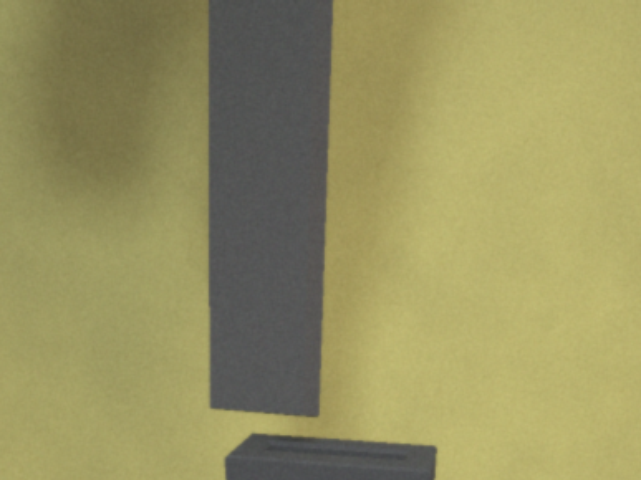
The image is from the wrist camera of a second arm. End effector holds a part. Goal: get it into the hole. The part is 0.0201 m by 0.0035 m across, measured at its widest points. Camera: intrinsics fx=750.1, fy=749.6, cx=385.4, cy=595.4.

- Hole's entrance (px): (334, 449)
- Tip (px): (262, 412)
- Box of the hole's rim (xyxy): [262, 441, 405, 458]
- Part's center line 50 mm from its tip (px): (267, 33)
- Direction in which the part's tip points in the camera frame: [-0.06, 0.97, 0.25]
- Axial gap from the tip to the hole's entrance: 4.0 mm
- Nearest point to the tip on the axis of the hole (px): (334, 423)
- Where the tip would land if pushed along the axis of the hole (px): (263, 438)

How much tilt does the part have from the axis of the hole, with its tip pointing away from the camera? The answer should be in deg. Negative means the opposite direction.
-12

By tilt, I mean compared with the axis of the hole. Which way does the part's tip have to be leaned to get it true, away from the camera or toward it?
Away

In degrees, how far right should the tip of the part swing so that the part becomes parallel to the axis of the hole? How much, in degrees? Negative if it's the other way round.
+3

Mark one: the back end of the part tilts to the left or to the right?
right

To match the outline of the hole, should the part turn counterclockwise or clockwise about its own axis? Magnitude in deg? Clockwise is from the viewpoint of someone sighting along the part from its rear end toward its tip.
Counterclockwise, 30°

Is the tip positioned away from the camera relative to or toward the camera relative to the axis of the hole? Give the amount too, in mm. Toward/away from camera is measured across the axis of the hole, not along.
Away, 6.3 mm

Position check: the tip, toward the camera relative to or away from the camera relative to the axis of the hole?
Away
